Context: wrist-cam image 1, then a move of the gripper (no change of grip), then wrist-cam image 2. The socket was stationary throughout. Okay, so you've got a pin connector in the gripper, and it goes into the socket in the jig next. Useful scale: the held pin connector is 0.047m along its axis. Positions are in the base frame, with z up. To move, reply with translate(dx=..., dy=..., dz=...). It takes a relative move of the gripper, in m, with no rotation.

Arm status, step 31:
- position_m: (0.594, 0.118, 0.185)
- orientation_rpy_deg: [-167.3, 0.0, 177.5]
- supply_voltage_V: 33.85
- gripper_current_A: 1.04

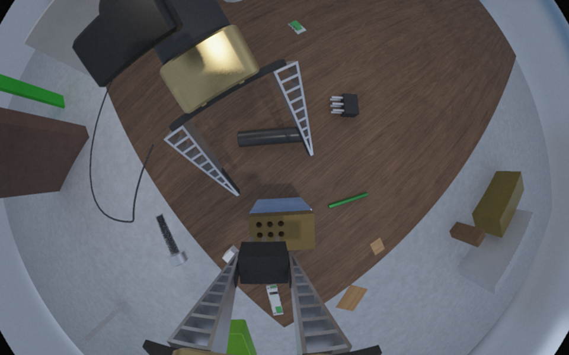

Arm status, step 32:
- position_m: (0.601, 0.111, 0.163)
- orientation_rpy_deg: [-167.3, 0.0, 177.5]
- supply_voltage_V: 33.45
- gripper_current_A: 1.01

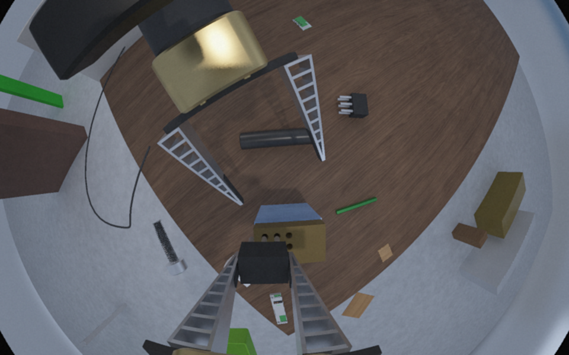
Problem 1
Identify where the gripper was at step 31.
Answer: (0.594, 0.118, 0.185)
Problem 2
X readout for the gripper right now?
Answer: 0.601
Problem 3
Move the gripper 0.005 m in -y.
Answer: translate(dx=0.000, dy=-0.005, dz=0.000)
